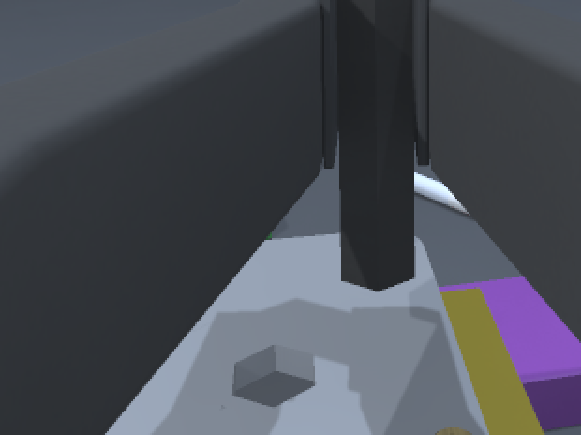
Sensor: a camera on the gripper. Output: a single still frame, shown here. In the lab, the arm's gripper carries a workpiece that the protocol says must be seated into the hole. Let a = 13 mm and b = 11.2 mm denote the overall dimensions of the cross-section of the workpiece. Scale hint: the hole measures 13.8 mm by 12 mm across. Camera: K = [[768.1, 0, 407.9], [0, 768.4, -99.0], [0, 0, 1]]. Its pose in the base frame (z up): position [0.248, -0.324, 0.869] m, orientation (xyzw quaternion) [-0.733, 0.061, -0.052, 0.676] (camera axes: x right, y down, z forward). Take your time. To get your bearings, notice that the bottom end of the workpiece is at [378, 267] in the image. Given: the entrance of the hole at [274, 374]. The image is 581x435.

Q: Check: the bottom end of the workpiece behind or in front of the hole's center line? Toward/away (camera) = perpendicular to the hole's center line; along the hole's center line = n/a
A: Behind

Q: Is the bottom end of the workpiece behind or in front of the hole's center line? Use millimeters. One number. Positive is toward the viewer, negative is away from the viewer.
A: -4.6

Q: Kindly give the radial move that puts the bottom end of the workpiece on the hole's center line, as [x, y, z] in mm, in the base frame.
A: [-16.2, -3.8, 0.0]

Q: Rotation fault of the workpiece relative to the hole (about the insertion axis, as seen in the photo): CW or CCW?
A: CW

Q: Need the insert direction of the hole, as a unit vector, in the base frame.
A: [0.00, 0.00, -1.00]

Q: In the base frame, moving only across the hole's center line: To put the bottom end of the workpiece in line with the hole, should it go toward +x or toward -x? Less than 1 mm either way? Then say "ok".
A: -x

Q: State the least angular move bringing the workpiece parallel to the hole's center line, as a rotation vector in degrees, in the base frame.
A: [0, 0, 0]

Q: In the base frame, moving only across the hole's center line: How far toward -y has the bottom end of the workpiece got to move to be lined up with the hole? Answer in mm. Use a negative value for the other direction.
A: 3.8

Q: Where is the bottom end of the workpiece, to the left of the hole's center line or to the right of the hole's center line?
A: Right

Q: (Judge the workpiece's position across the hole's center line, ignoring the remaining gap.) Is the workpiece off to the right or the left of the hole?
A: It's off to the right.
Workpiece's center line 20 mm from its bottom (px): [376, 143]
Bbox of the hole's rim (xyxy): [232, 345, 315, 406]
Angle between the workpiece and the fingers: 90°
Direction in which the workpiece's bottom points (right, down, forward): [0.01, 1.00, 0.08]
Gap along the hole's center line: 12.8 mm
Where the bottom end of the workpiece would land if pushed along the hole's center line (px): [378, 345]
